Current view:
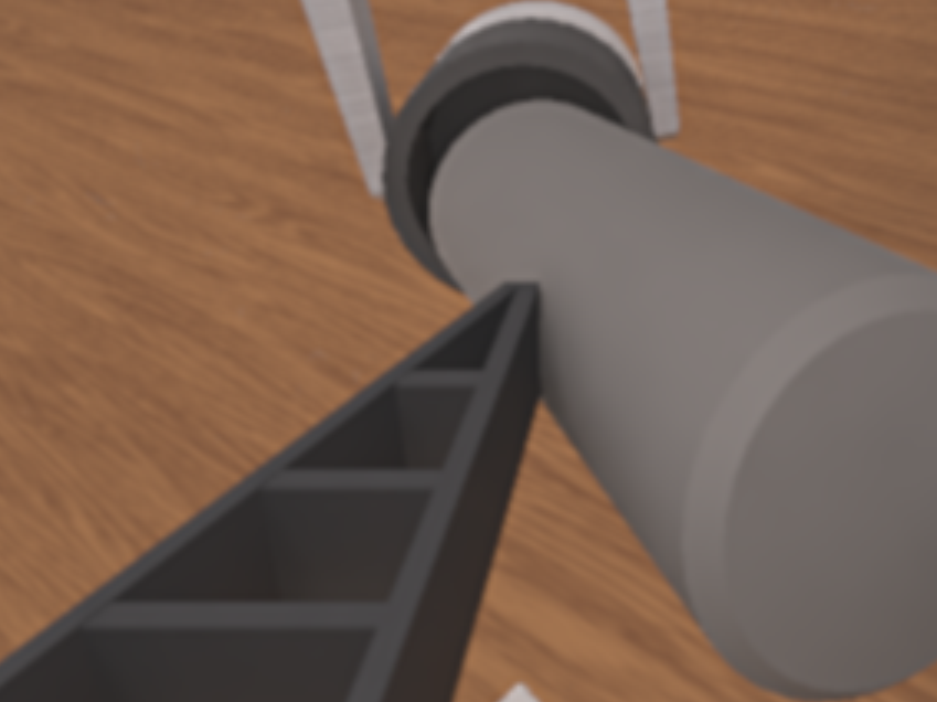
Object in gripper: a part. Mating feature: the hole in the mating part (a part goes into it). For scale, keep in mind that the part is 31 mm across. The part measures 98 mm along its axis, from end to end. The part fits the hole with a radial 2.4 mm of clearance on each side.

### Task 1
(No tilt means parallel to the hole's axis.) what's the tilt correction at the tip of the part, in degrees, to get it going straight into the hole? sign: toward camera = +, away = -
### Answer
+7°
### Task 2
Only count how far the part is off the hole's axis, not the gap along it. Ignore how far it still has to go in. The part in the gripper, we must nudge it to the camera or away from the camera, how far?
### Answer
To the camera, 1.3 mm.
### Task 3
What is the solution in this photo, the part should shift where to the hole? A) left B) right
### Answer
A
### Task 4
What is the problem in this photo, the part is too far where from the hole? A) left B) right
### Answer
B
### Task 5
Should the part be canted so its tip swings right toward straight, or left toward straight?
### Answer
Right
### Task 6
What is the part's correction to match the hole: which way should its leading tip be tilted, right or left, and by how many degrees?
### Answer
Right, 16 degrees
